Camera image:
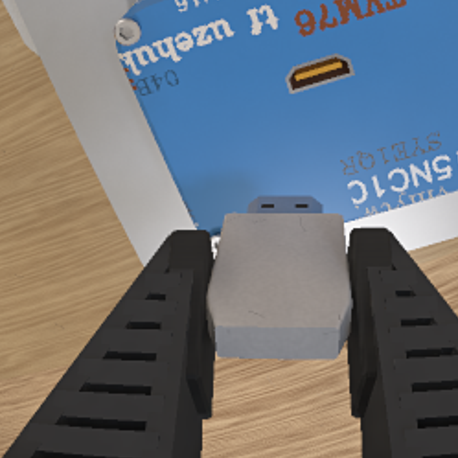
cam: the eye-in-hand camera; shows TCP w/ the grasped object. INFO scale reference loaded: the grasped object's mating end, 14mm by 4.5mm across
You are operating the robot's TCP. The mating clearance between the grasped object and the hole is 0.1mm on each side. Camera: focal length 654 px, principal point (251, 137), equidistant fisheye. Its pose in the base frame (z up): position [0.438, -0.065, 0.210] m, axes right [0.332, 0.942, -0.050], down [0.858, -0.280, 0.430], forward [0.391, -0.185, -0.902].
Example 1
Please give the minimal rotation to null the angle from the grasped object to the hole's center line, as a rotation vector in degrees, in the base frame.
[0, 4, 0]
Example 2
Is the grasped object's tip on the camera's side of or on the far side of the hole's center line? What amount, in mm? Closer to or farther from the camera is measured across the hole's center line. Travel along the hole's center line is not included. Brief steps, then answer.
Tip at (285, 206), hole at (318, 72)
Gap along the axis ≈ 38.4 mm
Pushed straight in, it lands at (286, 122)
Its miss has a component of 48.7 px away from the camera
Scale that way ≈ 3.91 px/mm
Offset = 48.7 / 3.91 = 12.5 mm
So: far side, 12.5 mm
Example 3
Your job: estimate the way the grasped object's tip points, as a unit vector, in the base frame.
[0.07, 0.00, -1.00]
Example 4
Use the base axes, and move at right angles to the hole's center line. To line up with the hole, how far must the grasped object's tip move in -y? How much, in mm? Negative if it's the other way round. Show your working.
Move right ≈ 8.4 mm, along [0.25, 0.97, 0.00]
Move away from the camera ≈ -12.4 mm, along [0.97, -0.25, 0.00]
y: 8.4 × 0.97 + -12.4 × -0.25 = 11.2 mm
So: -11.2
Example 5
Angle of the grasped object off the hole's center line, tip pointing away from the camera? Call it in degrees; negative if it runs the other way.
+4
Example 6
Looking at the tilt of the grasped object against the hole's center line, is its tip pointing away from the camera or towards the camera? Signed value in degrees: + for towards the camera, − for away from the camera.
-4
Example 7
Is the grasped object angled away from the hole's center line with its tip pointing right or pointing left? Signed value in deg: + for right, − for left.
+1
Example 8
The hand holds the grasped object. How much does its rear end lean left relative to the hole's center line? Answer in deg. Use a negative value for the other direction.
+1
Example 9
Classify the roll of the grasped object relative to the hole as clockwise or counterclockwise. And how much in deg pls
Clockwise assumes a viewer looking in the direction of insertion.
clockwise, 18 degrees
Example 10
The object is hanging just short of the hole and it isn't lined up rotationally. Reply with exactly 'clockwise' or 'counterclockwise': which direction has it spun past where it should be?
clockwise
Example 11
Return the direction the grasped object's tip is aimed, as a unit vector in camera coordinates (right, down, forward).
[0.07, -0.37, 0.93]
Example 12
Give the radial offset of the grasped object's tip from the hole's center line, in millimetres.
15.0 mm
